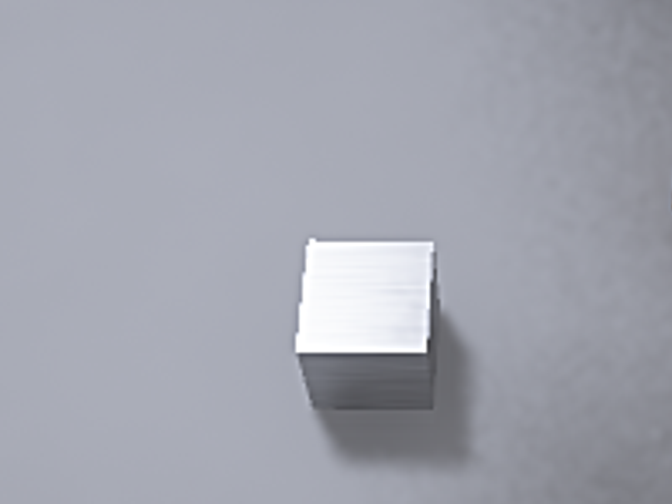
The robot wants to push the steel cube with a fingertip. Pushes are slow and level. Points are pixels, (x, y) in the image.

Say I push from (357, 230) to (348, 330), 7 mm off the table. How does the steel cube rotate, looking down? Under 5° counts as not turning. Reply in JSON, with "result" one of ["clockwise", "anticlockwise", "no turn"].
{"result": "anticlockwise"}
